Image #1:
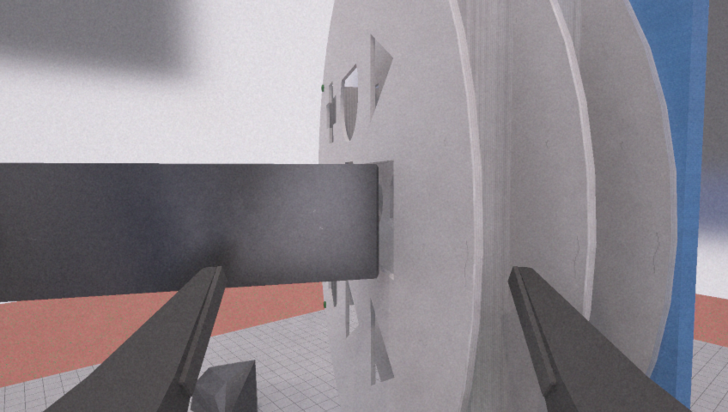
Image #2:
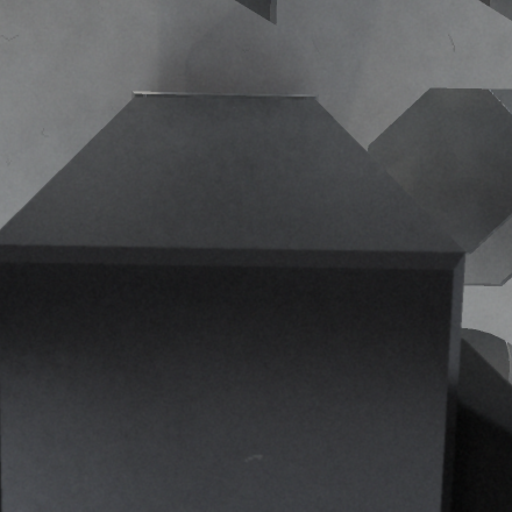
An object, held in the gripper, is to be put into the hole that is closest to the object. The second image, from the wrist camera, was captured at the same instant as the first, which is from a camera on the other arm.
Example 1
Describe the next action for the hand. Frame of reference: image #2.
It's lined up and straight, so guide it straight in.
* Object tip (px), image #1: (366, 216)
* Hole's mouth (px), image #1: (377, 215)
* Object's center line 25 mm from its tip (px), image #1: (302, 218)
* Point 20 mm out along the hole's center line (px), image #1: (327, 216)
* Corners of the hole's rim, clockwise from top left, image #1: (364, 164), (393, 161), (392, 278), (365, 256)
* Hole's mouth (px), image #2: (223, 184)
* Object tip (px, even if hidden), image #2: (223, 186)
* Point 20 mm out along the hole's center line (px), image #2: (223, 201)
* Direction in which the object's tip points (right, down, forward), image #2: [0.00, -0.16, 0.99]
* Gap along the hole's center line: 4.7 mm
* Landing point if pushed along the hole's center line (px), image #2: (223, 183)
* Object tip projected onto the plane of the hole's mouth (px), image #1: (377, 216)
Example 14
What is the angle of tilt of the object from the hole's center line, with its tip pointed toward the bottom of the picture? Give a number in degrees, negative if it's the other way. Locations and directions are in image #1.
0
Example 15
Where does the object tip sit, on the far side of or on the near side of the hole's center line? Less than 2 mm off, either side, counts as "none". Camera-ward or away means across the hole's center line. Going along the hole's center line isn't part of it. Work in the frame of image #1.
none
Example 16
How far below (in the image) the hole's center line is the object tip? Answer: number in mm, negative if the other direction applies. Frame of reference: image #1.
0.4
